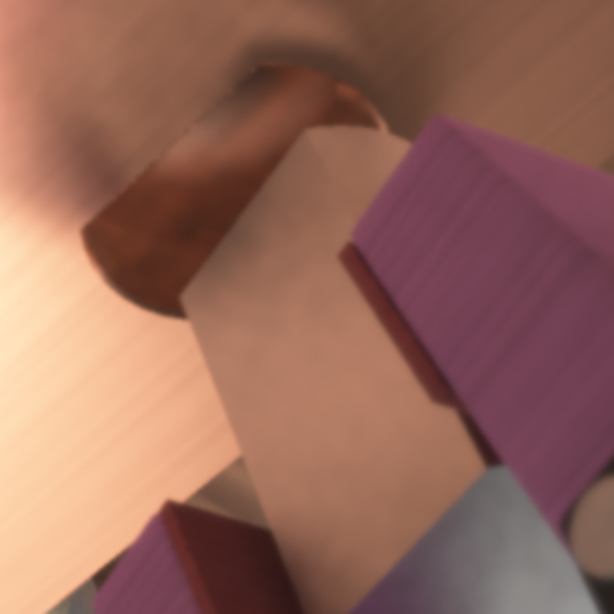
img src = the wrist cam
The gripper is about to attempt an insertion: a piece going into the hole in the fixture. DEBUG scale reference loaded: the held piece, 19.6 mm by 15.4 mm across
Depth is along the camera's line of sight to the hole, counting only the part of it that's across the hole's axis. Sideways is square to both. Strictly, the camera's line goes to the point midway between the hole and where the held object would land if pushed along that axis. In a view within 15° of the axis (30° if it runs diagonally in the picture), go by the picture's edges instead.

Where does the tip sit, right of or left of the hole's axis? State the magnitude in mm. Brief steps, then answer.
Tip at (306, 238), hole at (235, 198)
Gap along the axis ≈ 5.7 mm
Pushed straight in, it lands at (281, 194)
Its miss has a component of 42.3 px right
Scale that way ≈ 14.19 px/mm
Offset = 42.3 / 14.19 = 3.0 mm
Answer: right, 3.0 mm

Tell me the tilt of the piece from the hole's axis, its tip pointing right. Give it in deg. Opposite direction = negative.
2

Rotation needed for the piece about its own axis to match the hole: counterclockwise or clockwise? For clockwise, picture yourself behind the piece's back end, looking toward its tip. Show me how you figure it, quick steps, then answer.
Across its tip, its midline runs from (231, 333) to (388, 133)
Matched to the hole, that would run from (203, 320) to (417, 149)
So it's rolled about 16° counterclockwise
Answer: clockwise

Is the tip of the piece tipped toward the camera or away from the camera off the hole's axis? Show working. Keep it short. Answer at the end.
Tip at (306, 238)
30 mm back along its center line: (462, 550)
If it were straight, that would be at (473, 528)
The difference has a component of 16.1 px away from the camera
At about 11.66 px/mm, that's 16.1 / 11.66 = 1.4 mm
Its back end leans asin(1.4 / 30) = 3° that way, so its tip points toward the camera
Answer: toward

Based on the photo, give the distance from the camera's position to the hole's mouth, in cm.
14.8 cm
